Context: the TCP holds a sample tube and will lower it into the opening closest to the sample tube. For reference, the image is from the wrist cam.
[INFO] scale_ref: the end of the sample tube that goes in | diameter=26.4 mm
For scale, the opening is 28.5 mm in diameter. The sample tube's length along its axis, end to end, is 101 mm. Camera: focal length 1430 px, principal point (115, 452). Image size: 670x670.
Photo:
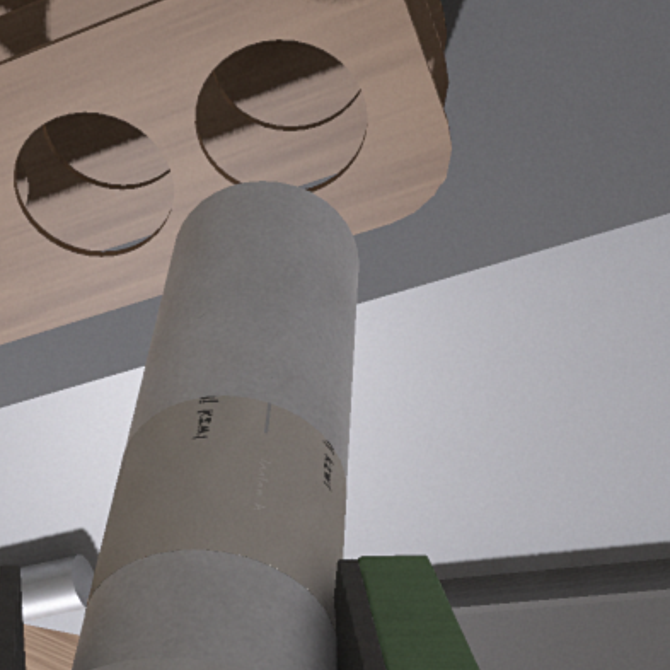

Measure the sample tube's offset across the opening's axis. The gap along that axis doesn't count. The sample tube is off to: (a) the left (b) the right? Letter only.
b
